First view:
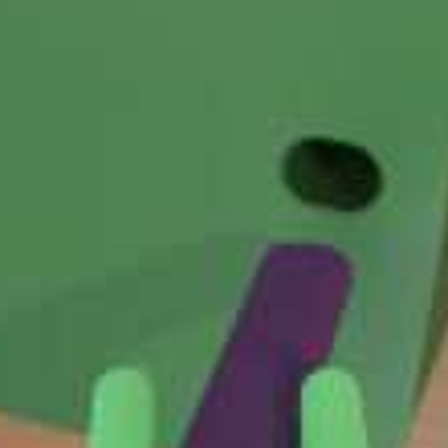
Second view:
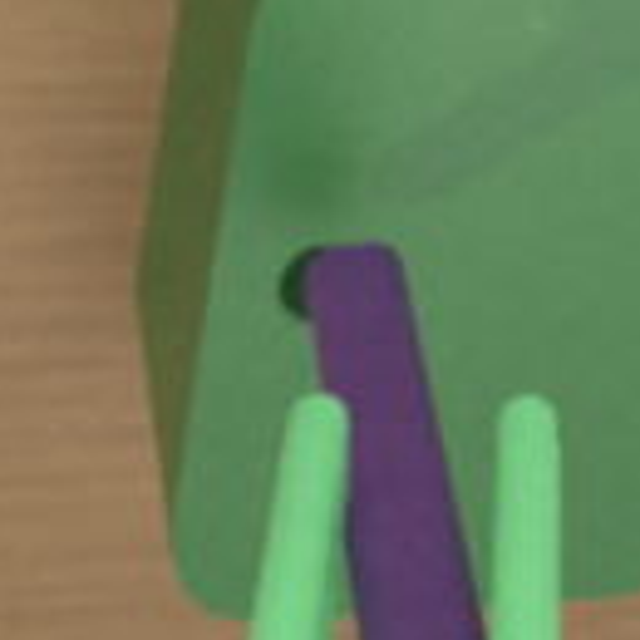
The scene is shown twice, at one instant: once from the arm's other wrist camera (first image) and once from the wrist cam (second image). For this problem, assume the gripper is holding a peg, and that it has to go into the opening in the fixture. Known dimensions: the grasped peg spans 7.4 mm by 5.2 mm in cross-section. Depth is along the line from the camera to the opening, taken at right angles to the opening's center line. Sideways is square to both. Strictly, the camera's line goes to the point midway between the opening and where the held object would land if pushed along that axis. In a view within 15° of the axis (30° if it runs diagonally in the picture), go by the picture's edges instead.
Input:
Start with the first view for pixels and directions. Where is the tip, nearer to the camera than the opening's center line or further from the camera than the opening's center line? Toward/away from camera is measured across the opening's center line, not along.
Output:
further
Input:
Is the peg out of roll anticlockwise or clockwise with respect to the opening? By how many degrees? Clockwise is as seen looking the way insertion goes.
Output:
anticlockwise, 7.0 deg
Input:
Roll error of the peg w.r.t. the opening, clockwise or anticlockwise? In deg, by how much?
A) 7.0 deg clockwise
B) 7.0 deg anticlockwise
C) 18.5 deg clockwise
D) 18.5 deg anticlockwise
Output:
B
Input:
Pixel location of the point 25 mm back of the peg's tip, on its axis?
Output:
(250, 421)
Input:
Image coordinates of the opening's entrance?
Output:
(330, 176)
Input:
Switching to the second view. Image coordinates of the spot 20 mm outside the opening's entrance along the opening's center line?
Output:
(380, 453)
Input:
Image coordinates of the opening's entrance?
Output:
(332, 284)
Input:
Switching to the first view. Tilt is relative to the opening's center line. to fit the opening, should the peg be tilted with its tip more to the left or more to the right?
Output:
right
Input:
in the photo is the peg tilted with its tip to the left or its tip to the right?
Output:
left
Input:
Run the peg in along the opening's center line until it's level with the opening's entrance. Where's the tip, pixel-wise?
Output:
(326, 237)
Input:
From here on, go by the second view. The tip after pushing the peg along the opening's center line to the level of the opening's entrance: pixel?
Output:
(337, 218)
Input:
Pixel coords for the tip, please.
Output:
(354, 276)
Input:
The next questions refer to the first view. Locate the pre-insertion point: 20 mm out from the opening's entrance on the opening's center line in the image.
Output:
(273, 268)
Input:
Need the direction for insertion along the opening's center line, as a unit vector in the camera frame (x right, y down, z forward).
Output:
[0.26, -0.25, 0.93]
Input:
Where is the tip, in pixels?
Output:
(306, 273)
